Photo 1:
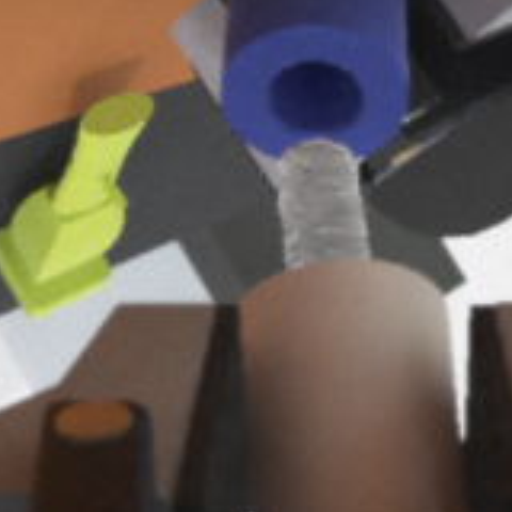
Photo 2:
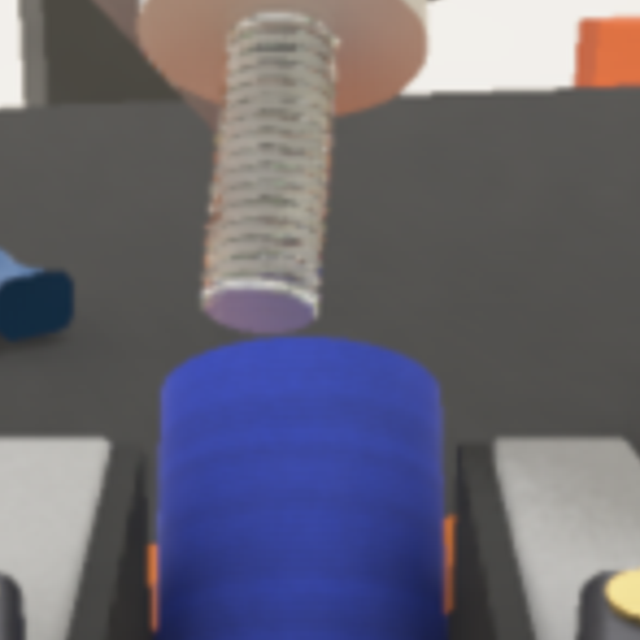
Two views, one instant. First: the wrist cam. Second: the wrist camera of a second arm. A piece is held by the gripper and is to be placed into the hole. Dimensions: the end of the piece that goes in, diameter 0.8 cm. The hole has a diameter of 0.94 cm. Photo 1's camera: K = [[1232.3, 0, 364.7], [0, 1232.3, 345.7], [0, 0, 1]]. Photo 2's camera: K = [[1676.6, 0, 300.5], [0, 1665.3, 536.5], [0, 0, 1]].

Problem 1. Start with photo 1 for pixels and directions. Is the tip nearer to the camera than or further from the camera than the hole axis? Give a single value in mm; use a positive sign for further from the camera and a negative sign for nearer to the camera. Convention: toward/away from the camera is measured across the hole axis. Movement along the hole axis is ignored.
4
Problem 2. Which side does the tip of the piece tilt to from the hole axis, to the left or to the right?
left
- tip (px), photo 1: (316, 166)
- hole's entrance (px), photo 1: (314, 100)
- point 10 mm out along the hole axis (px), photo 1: (312, 175)
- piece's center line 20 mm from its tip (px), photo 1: (337, 329)
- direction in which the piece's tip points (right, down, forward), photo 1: [-0.12, -0.81, 0.58]
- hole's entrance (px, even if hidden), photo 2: (300, 400)
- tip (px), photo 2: (259, 311)
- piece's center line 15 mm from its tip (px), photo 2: (277, 110)
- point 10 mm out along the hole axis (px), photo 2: (300, 267)
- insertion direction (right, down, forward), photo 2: [0.00, 0.94, -0.34]
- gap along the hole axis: 5 mm
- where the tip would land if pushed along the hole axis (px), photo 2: (258, 382)
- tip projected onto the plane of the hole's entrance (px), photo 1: (316, 128)
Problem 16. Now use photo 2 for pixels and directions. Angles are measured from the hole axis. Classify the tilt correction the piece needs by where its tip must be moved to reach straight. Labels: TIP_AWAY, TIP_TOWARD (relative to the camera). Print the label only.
TIP_TOWARD
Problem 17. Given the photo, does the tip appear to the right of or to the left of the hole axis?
left
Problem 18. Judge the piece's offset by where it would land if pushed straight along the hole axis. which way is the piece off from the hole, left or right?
left
